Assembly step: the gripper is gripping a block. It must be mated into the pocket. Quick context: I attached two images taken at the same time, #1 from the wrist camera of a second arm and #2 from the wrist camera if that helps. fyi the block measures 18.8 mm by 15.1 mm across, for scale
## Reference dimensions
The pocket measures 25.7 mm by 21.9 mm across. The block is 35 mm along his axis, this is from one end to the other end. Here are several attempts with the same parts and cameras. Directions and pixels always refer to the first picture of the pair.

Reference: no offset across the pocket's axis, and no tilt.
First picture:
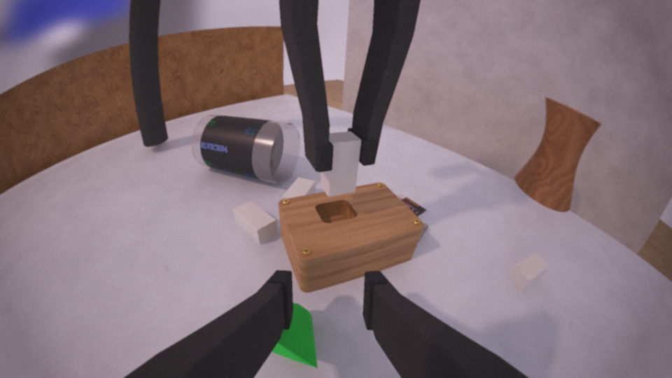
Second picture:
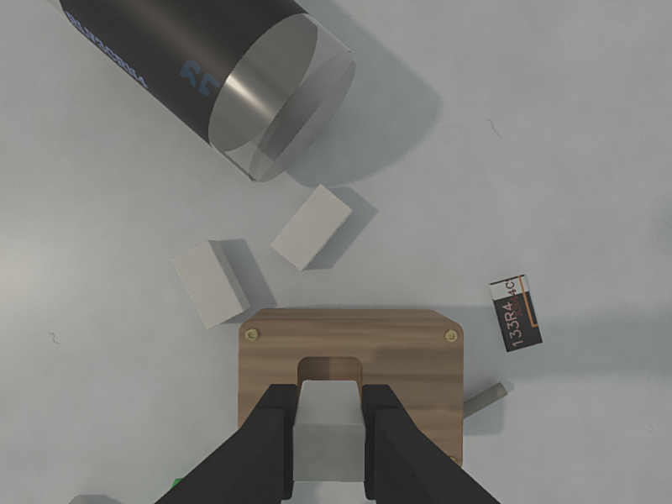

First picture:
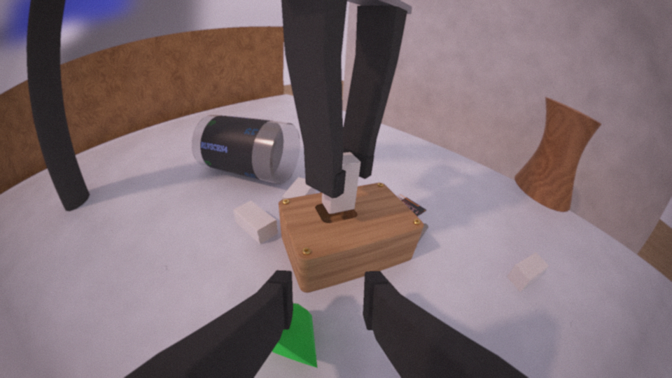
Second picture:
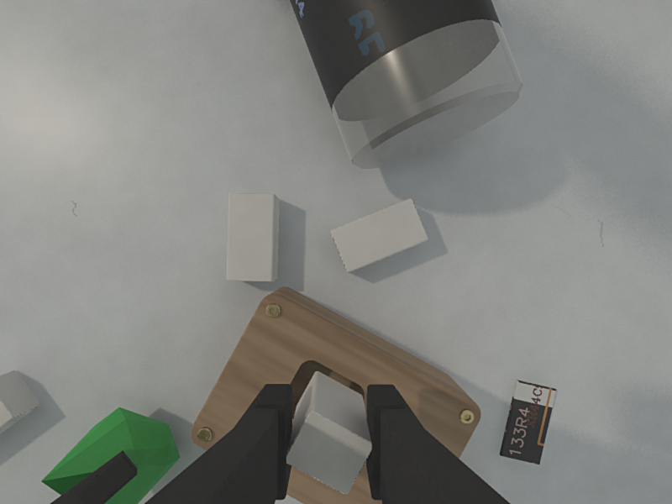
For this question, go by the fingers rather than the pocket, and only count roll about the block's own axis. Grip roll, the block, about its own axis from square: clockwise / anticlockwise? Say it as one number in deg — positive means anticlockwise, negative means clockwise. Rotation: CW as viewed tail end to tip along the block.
-28
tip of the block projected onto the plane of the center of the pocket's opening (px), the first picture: [337, 208]

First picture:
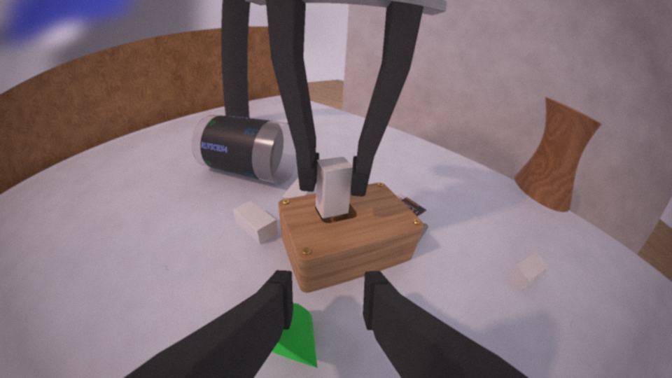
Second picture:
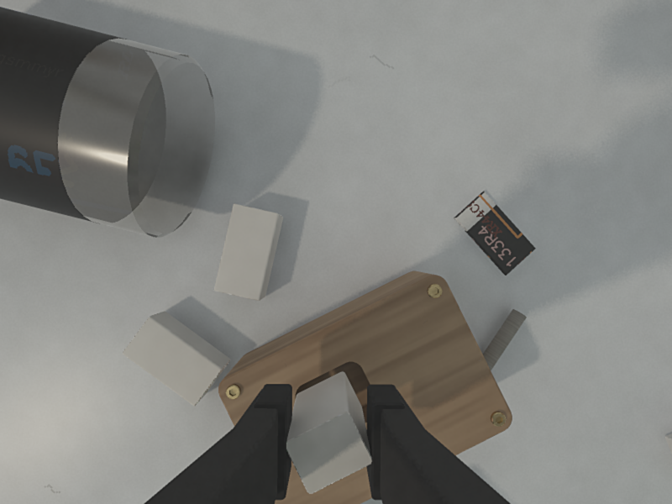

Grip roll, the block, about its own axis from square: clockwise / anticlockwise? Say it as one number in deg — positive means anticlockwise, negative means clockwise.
27
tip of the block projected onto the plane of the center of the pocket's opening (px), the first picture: [331, 210]
